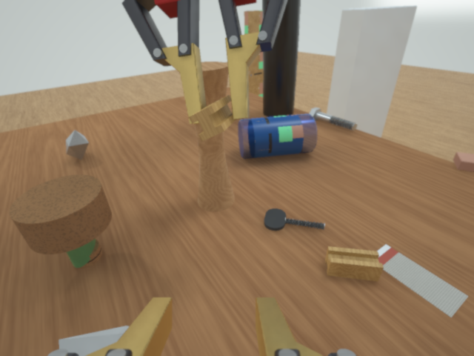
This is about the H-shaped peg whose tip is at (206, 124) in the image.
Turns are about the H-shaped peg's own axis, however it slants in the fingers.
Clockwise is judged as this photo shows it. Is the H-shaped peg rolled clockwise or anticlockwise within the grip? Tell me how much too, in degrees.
19° anticlockwise
